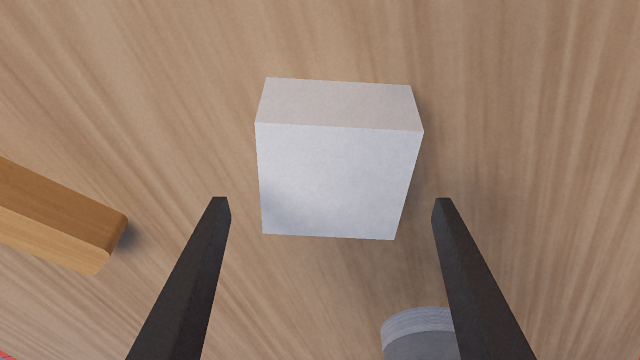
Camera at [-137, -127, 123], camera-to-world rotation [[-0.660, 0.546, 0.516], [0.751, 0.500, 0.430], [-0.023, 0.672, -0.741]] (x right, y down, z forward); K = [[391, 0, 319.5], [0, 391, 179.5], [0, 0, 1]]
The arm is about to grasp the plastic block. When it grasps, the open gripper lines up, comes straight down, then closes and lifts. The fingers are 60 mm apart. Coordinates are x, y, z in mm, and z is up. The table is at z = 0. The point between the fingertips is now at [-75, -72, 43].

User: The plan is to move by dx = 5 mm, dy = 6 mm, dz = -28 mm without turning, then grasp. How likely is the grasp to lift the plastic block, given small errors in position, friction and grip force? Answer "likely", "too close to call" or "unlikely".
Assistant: likely

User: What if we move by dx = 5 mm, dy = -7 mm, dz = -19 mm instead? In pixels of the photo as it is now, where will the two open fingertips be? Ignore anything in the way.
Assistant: [214, 163] and [395, 163]

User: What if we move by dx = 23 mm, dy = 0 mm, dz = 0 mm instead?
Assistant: [191, 242] and [376, 244]

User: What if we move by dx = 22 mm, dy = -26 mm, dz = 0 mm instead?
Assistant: [114, 202] and [316, 203]
